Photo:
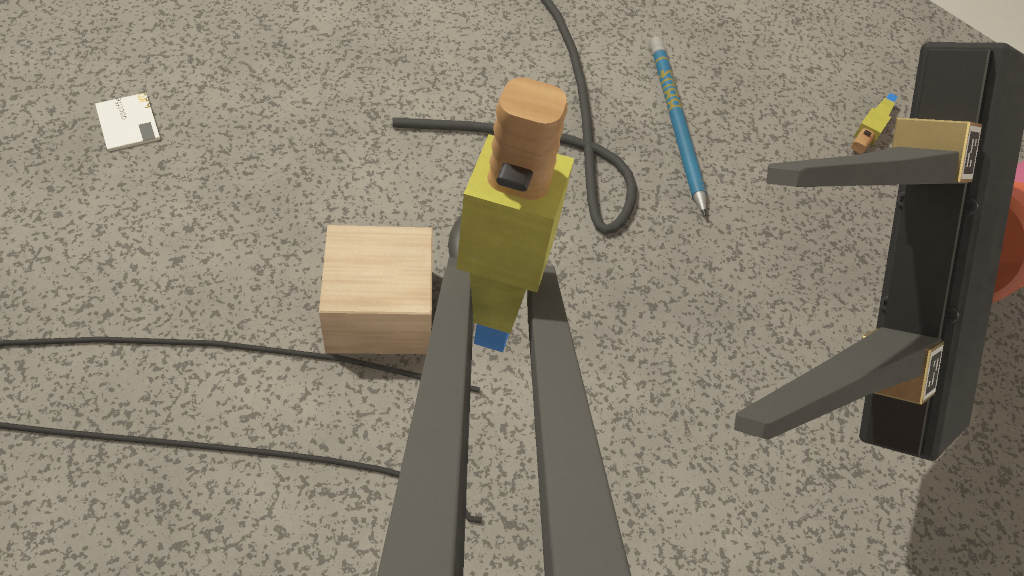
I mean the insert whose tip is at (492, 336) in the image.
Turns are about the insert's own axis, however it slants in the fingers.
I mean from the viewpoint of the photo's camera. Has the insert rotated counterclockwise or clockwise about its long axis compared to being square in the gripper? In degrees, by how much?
clockwise, 17°
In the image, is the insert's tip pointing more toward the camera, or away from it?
away
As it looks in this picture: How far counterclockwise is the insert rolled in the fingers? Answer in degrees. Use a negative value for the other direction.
-17
